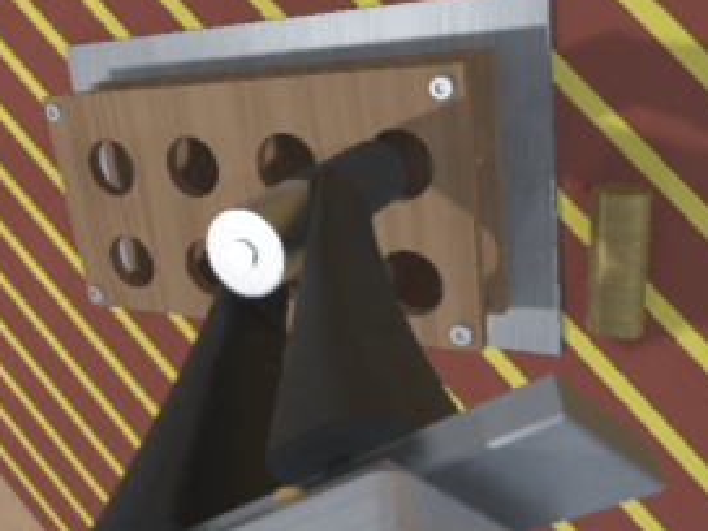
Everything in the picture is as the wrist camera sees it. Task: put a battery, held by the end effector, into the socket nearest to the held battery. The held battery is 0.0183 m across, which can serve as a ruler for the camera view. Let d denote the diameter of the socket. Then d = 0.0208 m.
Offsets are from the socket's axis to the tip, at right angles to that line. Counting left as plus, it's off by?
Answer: 3.0 mm
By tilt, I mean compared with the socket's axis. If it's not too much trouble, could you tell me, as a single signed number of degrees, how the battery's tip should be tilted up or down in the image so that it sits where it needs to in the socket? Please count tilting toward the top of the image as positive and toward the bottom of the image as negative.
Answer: +2°
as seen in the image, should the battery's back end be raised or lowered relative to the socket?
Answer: it should be lowered.
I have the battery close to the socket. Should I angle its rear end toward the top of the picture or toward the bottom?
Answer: Bottom
